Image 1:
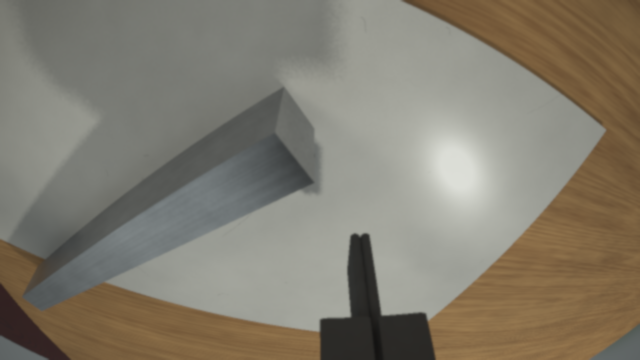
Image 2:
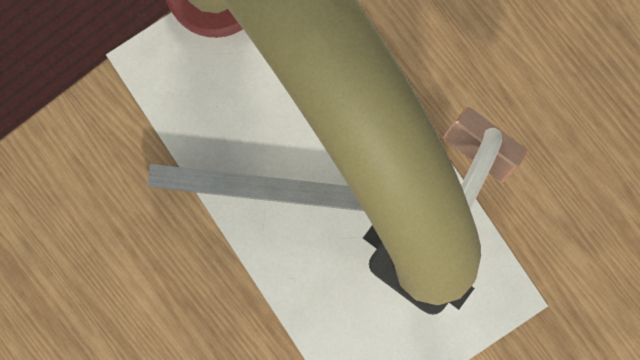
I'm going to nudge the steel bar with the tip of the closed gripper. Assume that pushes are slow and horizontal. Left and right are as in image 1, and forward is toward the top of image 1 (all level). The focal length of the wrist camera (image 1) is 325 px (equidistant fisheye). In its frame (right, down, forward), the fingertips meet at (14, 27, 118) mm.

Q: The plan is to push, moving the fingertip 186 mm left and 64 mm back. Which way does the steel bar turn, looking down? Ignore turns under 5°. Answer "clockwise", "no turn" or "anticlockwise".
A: no turn

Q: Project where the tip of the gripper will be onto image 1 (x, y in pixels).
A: (59, 298)

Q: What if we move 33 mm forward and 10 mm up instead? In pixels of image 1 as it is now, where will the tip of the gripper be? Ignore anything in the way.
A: (370, 207)

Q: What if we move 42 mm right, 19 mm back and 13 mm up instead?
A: (455, 298)

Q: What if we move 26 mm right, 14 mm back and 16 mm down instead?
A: (409, 240)
